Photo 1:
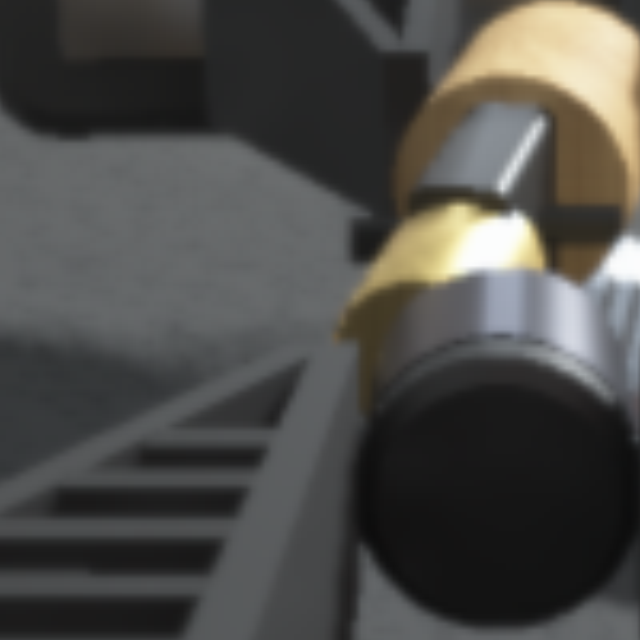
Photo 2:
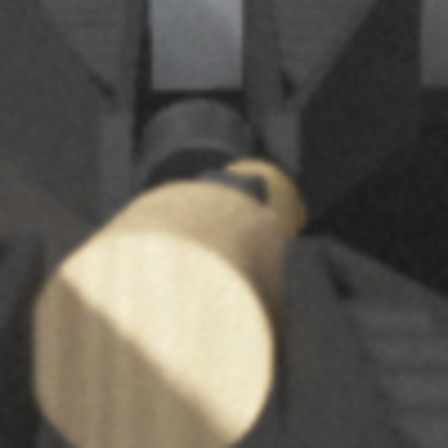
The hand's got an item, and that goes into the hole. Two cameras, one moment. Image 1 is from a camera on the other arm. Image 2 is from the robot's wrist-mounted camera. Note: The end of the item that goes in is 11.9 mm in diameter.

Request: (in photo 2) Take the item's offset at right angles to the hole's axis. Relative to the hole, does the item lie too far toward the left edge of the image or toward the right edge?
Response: It lies too far toward the right edge.
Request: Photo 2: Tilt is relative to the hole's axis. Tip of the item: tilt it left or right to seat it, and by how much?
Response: Left by 8.8°
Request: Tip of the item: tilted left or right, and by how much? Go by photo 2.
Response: Right by 8.8°
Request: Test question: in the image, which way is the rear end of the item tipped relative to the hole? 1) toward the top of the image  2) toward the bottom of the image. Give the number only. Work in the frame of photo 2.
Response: 1
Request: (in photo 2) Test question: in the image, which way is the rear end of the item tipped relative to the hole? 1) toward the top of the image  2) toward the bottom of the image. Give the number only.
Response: 1
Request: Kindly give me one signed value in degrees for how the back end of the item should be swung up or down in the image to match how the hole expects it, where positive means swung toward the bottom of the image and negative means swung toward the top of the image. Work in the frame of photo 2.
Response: +4.3°
